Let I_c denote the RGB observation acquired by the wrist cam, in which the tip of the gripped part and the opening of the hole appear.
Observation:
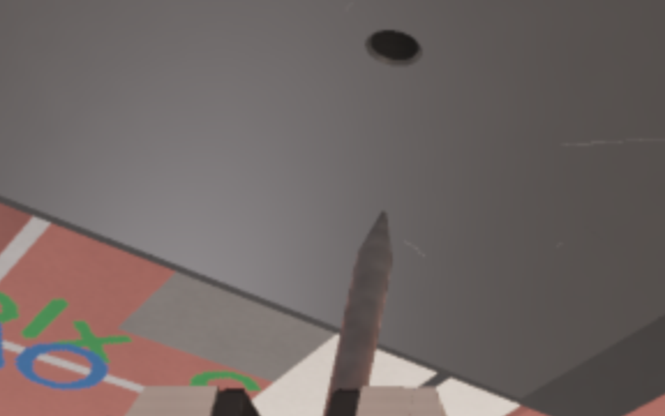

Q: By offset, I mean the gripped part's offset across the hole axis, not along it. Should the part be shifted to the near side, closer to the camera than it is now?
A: Yes

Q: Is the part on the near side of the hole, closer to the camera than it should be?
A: No

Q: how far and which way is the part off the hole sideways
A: 1.4 mm right
